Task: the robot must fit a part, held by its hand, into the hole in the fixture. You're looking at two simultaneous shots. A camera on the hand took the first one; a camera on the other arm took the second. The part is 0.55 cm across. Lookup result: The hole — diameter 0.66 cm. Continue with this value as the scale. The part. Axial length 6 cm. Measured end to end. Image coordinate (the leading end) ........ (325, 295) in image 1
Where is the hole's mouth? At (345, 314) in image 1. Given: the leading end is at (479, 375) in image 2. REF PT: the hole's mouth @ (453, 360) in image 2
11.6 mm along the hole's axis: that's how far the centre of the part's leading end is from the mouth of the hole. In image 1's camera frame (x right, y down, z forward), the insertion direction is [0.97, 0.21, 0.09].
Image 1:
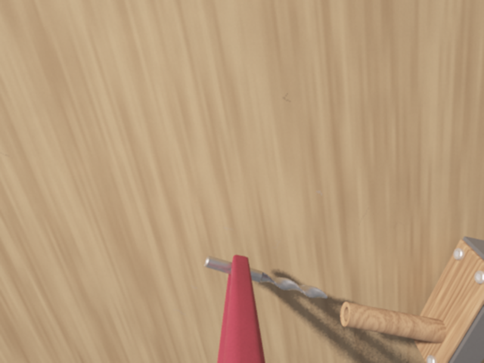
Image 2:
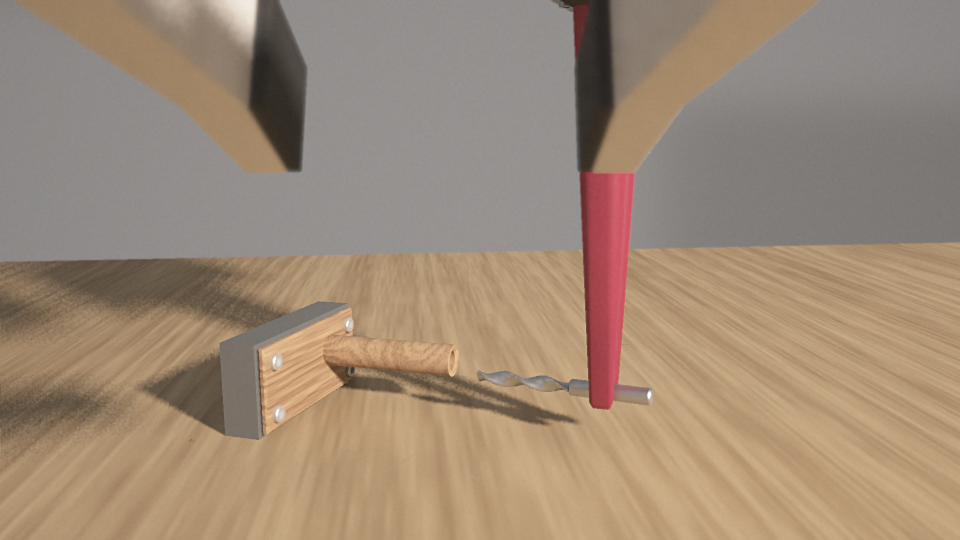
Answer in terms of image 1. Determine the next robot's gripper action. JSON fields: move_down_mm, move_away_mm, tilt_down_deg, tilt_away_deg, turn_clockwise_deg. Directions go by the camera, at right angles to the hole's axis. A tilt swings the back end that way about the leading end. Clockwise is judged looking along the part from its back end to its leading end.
{"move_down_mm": 6.6, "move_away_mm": 1.9, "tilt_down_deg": 5, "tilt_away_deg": 5, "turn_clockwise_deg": 0}
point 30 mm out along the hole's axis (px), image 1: (285, 302)
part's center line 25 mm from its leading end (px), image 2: (547, 384)
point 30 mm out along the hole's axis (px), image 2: (535, 367)
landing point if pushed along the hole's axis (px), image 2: (447, 372)
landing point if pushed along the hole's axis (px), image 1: (348, 300)
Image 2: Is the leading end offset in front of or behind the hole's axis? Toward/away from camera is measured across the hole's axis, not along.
in front
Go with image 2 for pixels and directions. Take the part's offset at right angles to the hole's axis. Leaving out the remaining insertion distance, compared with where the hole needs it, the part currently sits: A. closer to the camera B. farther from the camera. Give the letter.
A
